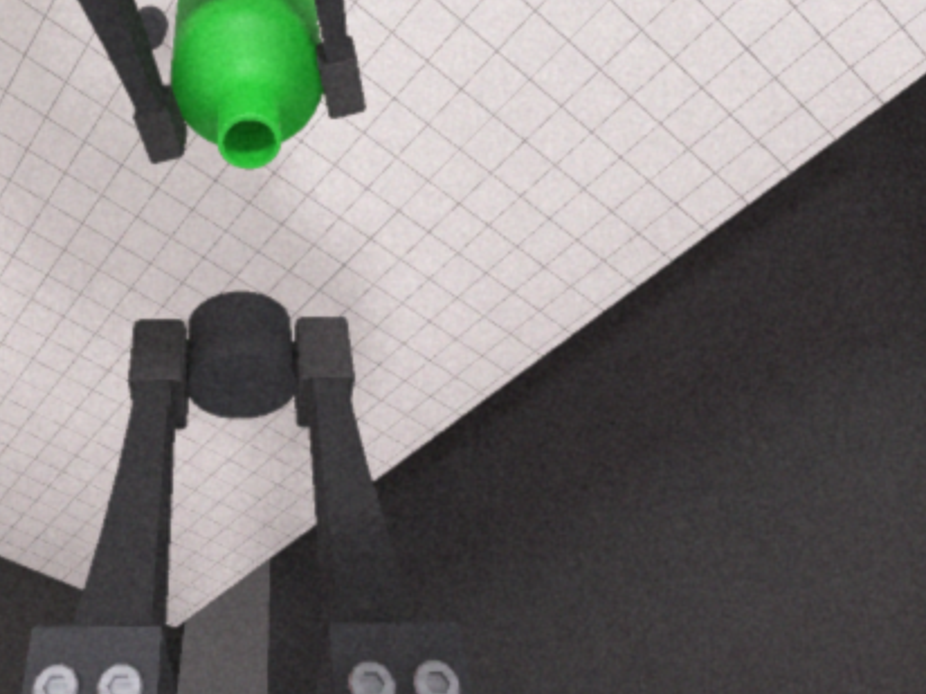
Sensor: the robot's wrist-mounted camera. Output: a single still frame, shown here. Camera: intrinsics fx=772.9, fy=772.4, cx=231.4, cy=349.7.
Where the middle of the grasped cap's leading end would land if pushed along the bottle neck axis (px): (237, 149)
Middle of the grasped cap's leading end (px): (239, 325)
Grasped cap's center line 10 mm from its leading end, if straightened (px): (239, 363)
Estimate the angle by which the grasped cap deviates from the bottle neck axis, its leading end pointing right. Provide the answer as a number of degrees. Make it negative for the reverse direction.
-2
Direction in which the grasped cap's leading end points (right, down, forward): [-0.03, -0.78, 0.63]
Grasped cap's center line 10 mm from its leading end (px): (240, 365)
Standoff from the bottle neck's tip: 60 mm
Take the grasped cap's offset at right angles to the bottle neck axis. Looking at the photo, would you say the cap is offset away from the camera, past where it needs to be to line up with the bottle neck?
Yes
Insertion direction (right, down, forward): [0.00, -0.75, 0.66]
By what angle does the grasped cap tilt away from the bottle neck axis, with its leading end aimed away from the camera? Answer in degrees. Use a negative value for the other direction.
-2
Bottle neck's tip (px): (249, 143)
